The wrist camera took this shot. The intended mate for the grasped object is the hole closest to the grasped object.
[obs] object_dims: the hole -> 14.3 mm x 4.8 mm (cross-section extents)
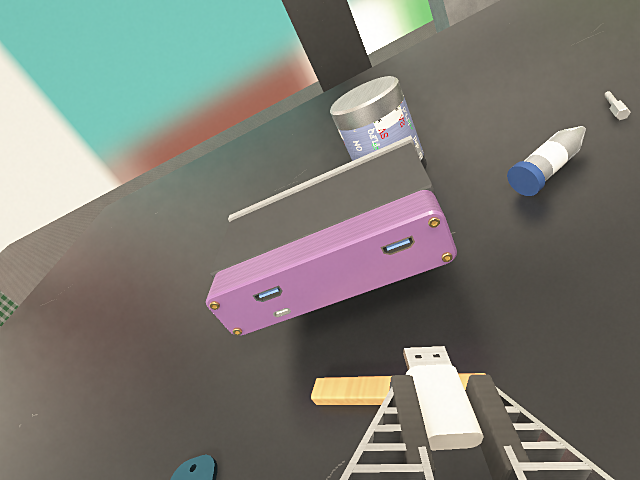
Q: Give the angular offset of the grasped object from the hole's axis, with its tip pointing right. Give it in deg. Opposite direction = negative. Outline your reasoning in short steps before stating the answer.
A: Tip at x=423, y=351
30 mm back along its center line: x=451, y=433
If it were straight, that would be at x=444, y=435
The difference has a component of 7.3 px right
At about 3.61 px/mm, that's 7.3 / 3.61 = 2.0 mm
Its back end leans asin(2.0 / 30) = 4° that way, so its tip points left
Answer: -4
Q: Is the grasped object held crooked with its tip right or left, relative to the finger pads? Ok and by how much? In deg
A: left, 3°
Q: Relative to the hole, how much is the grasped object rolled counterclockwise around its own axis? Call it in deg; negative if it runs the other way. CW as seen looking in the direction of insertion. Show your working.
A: Across its tip, its midline runs from x=403, y=352 to x=442, y=350
Matched to the hole, that would run from x=404, y=357 to x=442, y=344
So it's rolled about 26° clockwise
Answer: -26
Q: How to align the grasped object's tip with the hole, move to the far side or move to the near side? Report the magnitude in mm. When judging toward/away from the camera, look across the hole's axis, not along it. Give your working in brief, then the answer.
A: Tip at x=423, y=351, hole at x=398, y=246
Gap along the axis ≈ 62.1 mm
Pushed straight in, it lands at x=397, y=247
Its miss has a component of 1.2 px to the far side
Scale that way ≈ 1.7 px/mm
Offset = 1.2 / 1.7 = 0.7 mm
Answer: near side, 0.7 mm
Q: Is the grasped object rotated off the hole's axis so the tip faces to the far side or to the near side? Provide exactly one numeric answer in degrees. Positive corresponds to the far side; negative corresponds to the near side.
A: 1
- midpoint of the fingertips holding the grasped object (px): x=438, y=386
